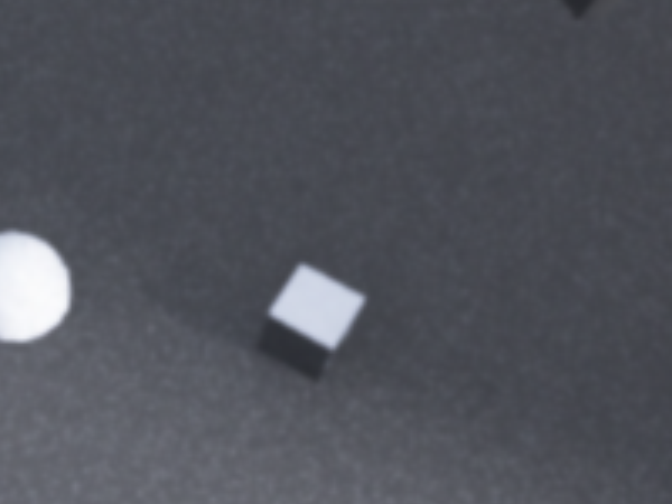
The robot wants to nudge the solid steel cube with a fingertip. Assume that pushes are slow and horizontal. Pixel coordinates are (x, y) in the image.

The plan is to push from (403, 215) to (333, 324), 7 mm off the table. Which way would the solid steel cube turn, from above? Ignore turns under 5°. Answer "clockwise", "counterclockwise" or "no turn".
clockwise
